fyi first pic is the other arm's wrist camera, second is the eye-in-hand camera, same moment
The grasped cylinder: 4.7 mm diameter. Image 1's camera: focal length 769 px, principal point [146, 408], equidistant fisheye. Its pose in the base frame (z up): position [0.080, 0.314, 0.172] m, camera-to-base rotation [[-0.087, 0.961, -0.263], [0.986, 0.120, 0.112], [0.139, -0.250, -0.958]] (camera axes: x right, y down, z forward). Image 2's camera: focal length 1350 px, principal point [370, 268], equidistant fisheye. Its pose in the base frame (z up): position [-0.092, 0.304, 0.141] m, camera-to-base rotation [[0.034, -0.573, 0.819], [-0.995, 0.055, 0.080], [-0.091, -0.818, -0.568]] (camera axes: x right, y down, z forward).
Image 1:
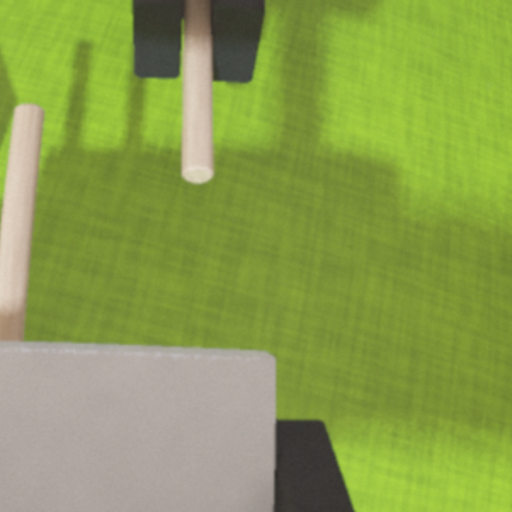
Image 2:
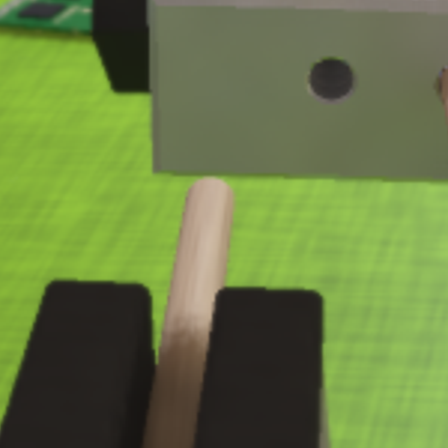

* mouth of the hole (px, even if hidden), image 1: [111, 359]
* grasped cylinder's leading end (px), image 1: [197, 176]
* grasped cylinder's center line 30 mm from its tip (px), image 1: [197, 28]
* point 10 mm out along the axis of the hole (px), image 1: [115, 290]
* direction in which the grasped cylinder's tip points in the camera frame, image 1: [-0.03, 0.97, -0.23]
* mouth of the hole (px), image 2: [331, 80]
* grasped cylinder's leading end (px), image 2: [210, 197]
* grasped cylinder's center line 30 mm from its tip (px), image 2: [181, 393]
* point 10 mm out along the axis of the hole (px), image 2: [330, 114]
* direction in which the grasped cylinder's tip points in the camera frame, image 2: [-0.02, -0.55, 0.83]
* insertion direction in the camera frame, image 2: [-0.02, -0.49, 0.87]
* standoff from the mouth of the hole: 29.1 mm
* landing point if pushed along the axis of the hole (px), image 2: [233, 85]
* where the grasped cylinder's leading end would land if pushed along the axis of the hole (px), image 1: [192, 364]

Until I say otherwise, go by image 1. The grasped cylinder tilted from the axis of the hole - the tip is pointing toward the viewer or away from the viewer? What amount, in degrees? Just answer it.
toward, 4.1 degrees

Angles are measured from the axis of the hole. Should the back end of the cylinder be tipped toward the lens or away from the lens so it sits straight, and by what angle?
Toward the lens, 4.1°

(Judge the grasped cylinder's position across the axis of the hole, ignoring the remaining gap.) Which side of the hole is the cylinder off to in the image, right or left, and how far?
Right, 11.2 mm

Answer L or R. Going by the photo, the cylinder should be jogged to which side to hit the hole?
L

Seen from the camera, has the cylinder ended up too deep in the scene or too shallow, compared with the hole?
Too deep

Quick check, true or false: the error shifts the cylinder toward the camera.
False

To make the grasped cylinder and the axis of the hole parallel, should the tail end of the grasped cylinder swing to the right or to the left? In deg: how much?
right, 0.6 degrees
